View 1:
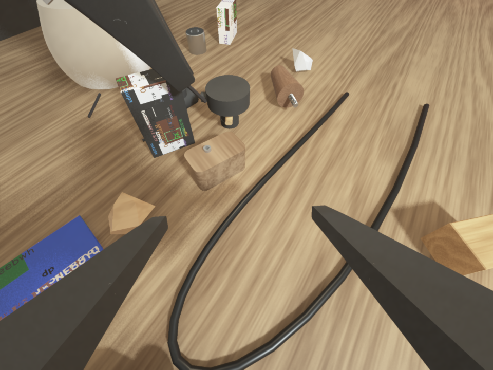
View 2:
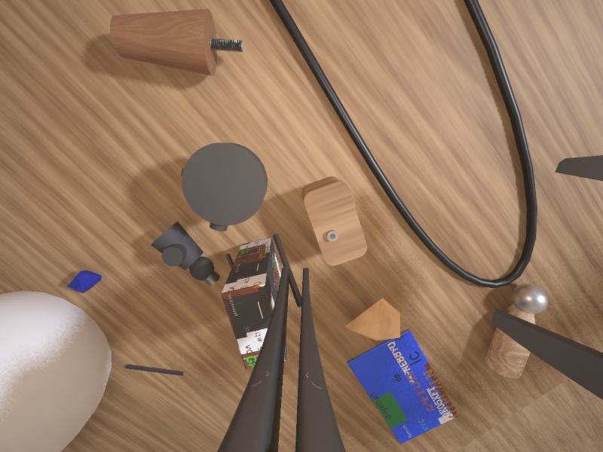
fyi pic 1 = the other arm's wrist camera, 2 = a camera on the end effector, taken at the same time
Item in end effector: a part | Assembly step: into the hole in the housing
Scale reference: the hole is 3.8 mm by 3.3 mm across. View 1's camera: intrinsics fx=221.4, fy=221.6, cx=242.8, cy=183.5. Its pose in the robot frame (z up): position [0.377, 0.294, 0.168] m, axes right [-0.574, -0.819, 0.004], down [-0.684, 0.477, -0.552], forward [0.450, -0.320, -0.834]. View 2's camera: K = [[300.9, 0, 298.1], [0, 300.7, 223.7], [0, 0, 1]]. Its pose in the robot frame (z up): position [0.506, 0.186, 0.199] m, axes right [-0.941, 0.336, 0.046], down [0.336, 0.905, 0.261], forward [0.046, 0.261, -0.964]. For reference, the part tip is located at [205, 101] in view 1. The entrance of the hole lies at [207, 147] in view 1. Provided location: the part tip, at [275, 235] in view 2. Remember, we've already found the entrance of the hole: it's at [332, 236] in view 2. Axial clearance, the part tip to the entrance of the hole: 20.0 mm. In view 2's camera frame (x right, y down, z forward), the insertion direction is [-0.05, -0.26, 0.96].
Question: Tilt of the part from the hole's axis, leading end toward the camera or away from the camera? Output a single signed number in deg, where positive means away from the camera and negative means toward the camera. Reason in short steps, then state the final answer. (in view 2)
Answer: Leading end at [275, 235]
30 mm back along its center line: [292, 281]
If it were straight, that would be at [273, 256]
The difference has a component of 33.0 px away from the camera
At about 2.14 px/mm, that's 33.0 / 2.14 = 15.4 mm
Its back end leans asin(15.4 / 30) = 31° that way, so its leading end points toward the camera
=> -31
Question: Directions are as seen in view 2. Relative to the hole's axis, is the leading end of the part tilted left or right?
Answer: Left
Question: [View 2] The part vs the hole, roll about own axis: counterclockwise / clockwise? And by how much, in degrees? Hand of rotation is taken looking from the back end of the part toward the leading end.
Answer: Can't tell exactly from this view: probably between 59° clockwise and 11° clockwise. I'd look again from closer, or from another side.
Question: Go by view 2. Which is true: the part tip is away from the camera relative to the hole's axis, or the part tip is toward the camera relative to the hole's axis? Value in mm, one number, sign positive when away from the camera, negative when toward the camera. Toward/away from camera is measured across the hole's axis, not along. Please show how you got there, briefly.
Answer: View 2: leading end at [275, 235], hole at [332, 236]
View 1: leading end at [205, 101], hole at [207, 147]
Let g be the gap along the axis, d the offset away from view 2's camera, and s the offset to the right in view 2
s ≈ -30.5 mm
In view 2 it looks -13.7 mm out along the axis: 0.34 g + 0.91 d + 0.24 s = -13.7
In view 1 it looks 37.8 mm out along the axis: 0.69 g - 0.19 d - 0.7 s = 37.8
Solving: g = 19.9 mm, d = -14.4 mm
=> -14.4
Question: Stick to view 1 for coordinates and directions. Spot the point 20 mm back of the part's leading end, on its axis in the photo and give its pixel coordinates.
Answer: [191, 88]
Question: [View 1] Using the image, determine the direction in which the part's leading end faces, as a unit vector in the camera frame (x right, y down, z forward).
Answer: [0.38, 0.15, 0.91]
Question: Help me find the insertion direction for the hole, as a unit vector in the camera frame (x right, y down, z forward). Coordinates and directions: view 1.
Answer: [0.00, 0.55, 0.83]
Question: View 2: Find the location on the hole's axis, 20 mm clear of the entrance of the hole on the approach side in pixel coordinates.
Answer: [338, 247]
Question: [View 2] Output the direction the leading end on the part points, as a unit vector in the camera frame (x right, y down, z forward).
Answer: [-0.30, -0.67, 0.68]
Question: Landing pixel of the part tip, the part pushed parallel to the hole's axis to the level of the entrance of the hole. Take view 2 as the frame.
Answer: [276, 225]
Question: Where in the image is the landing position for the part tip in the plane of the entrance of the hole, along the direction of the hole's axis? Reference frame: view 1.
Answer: [208, 120]
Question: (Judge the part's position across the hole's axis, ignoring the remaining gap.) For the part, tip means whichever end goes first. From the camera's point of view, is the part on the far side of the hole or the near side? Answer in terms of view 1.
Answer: The far side
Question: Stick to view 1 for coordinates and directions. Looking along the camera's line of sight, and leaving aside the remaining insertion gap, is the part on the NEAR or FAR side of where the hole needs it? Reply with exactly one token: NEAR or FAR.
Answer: FAR
